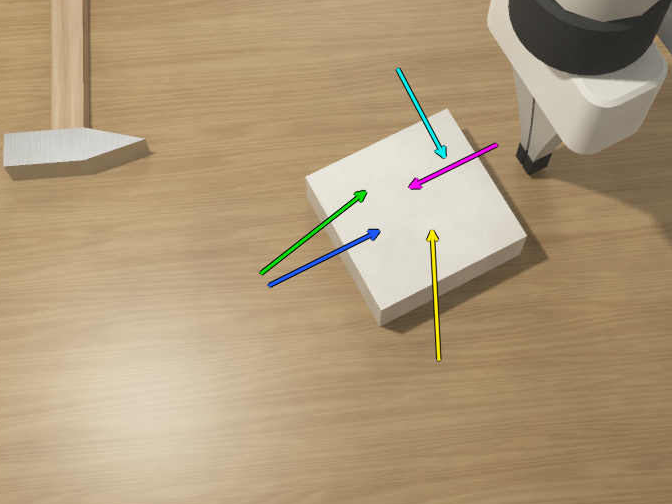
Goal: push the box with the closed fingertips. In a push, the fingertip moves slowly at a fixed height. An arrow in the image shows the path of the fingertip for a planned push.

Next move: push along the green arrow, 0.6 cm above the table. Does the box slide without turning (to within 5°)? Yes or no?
No
